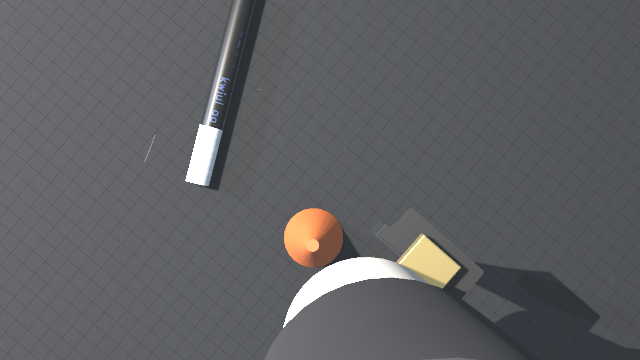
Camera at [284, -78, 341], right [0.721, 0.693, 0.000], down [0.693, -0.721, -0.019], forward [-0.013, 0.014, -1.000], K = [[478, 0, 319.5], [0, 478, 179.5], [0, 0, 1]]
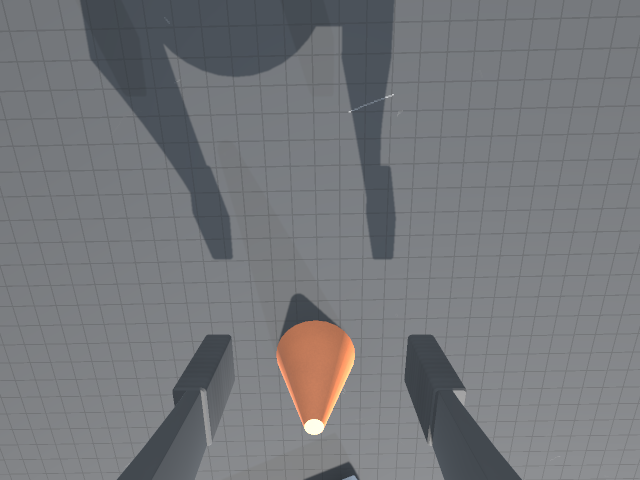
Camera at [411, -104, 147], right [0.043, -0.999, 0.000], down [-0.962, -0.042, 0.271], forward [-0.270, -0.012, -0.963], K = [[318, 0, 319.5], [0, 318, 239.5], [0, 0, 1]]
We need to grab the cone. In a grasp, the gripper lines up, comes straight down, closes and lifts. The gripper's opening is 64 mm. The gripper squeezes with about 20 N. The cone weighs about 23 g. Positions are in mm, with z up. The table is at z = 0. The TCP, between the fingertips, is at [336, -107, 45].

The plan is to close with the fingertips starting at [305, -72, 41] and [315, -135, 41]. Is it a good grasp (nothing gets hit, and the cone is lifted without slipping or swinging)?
Yes
